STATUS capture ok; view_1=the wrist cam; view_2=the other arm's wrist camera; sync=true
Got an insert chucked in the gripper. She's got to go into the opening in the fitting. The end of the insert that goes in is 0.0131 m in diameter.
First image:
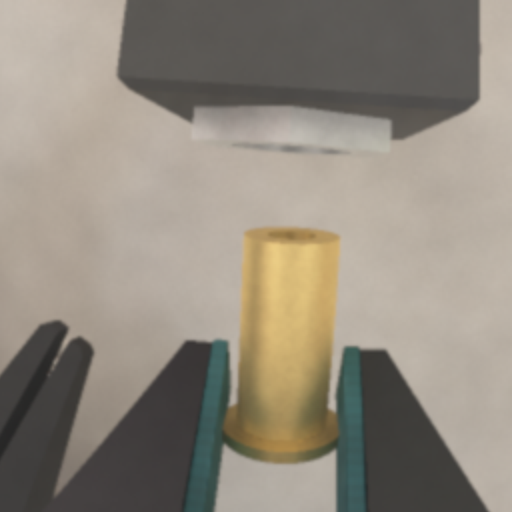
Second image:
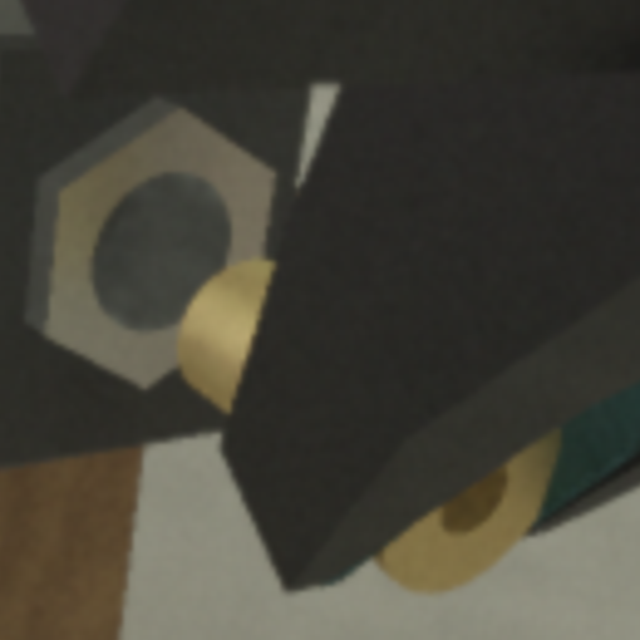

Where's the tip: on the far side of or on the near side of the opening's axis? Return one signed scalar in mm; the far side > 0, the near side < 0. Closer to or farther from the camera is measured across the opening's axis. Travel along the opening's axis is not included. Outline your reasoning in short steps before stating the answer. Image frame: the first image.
The first image: tip at (292, 235), opening at (291, 149)
The second image: tip at (237, 327), opening at (162, 253)
Let g be the gap along the axis, d the offset away from the first image's camera, and s the offset to the right in the first image
s ≈ 1.0 mm
In the first image it looks 11.6 mm out along the axis: 1.0 g + 0.05 d = 11.6
In the second image it looks 2.4 mm across the axis (down is positive): 0.88 d - 0.47 s = 2.4
Solving: g = 11.4 mm, d = 3.3 mm
Final answer: 3.3
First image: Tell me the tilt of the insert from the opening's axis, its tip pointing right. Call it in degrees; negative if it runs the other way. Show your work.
Tip at (292, 235)
30 mm back along its center line: (280, 430)
If it were straight, that would be at (274, 437)
The difference has a component of 5.9 px right
At about 6.98 px/mm, that's 5.9 / 6.98 = 0.8 mm
Its tail end leans asin(0.8 / 30) = 2° that way, so its tip points left
Final answer: -2
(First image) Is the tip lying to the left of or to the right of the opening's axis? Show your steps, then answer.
Tip at (292, 235), opening at (291, 149)
Gap along the axis ≈ 11.4 mm
Pushed straight in, it lands at (298, 151)
Its miss has a component of 7.3 px right
Scale that way ≈ 7.52 px/mm
Offset = 7.3 / 7.52 = 1.0 mm
Final answer: right
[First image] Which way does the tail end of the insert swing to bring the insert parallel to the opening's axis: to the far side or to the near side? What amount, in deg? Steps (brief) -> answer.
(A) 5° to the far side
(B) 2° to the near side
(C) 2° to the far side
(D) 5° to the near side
If it were straight, the insert would be seen about 95° from end-on
It's seen about 100° from end-on
Its tail end leans 100 - 95 = 5° to the far side, so its tip points to the near side
Final answer: D
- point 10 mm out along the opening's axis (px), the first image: (285, 225)
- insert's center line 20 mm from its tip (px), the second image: (384, 432)
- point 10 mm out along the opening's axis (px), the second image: (224, 289)
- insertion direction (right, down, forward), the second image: [-0.48, -0.42, 0.77]
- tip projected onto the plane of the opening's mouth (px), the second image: (166, 284)
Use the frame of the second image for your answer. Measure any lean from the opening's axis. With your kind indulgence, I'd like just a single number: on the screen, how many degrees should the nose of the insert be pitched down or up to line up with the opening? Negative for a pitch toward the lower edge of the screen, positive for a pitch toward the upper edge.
-4°
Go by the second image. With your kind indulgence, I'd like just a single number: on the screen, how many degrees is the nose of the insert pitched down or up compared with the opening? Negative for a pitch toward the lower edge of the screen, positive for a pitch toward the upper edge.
+4°
